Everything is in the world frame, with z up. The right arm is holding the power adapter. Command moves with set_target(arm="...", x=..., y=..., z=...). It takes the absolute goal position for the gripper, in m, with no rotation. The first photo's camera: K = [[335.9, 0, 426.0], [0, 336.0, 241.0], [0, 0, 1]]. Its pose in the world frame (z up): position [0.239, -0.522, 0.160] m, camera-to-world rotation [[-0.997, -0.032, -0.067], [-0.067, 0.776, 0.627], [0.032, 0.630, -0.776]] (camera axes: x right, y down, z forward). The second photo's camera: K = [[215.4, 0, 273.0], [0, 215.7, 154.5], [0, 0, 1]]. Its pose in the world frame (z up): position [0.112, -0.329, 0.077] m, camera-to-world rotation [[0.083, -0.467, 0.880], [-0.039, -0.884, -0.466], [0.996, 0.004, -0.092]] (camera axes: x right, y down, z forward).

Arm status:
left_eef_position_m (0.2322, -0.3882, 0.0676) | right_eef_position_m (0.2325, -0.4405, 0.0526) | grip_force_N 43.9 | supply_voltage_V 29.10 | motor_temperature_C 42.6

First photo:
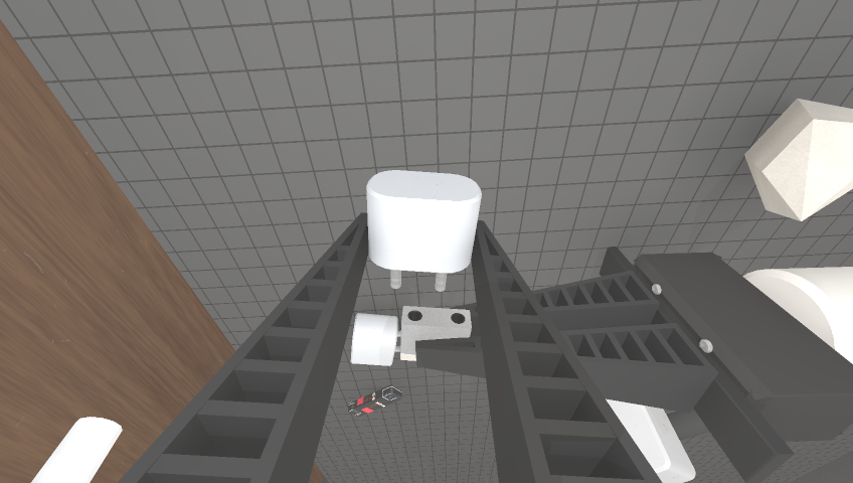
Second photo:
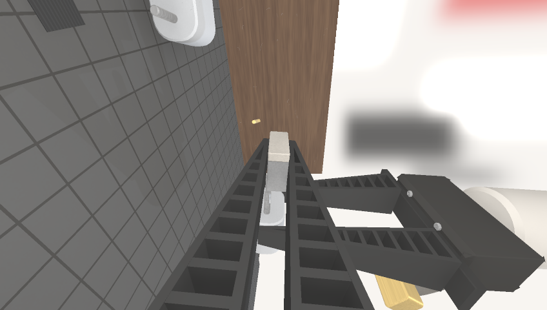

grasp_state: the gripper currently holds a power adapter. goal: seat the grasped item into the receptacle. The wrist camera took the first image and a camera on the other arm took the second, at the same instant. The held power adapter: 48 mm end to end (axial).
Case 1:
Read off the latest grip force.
43.9 N
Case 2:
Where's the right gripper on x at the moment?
0.2325
